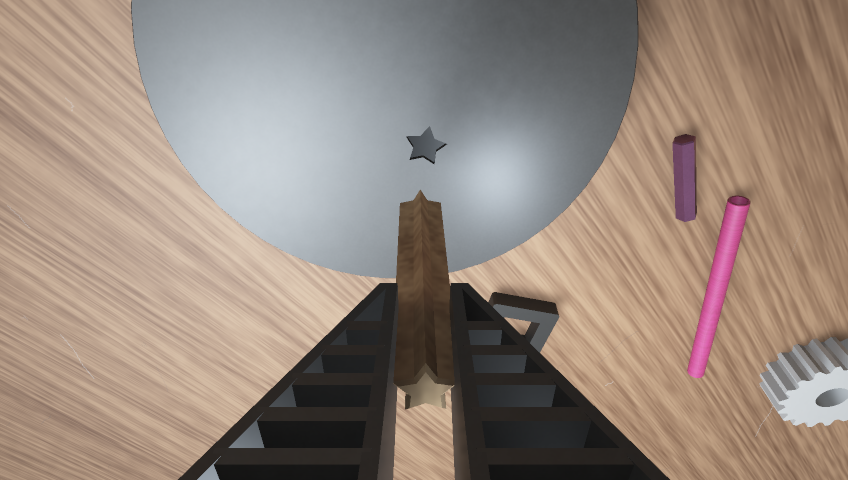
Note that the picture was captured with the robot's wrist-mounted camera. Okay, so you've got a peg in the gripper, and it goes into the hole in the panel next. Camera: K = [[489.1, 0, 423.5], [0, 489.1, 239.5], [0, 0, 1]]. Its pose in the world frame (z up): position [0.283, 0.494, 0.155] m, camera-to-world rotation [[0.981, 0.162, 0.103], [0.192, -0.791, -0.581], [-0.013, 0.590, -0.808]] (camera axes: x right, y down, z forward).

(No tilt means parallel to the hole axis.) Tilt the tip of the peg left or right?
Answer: Right

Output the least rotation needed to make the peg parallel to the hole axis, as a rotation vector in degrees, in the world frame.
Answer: [6, -1, 0]

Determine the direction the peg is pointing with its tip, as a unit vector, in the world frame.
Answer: [-0.01, -0.10, -1.00]

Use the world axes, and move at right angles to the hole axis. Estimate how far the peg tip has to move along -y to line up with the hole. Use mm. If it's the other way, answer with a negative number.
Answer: -7.9

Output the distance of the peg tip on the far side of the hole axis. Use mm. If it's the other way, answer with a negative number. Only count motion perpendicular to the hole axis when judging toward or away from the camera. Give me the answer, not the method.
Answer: 7.9

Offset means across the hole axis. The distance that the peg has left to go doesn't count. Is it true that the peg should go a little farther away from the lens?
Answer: No

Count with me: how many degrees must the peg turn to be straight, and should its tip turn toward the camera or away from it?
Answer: 5.4 degrees, toward the camera.

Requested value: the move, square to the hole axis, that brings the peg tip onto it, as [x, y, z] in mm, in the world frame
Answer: [-0.4, 7.9, 0.0]

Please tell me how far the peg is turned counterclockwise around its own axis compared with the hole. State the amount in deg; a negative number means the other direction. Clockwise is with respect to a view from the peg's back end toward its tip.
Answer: 11.1

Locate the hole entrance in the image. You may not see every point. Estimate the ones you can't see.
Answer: (425, 146)

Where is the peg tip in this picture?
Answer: (420, 207)

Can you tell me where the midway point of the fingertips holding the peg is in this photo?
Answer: (423, 311)

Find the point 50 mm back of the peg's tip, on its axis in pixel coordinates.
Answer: (423, 325)

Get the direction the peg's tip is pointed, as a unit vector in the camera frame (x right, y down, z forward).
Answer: [-0.02, -0.51, 0.86]

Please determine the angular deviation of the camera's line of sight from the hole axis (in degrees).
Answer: 25.3 degrees

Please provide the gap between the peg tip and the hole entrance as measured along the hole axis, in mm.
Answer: 23.0 mm

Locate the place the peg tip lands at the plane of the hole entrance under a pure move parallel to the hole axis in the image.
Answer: (421, 169)

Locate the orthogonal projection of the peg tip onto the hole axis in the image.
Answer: (424, 183)
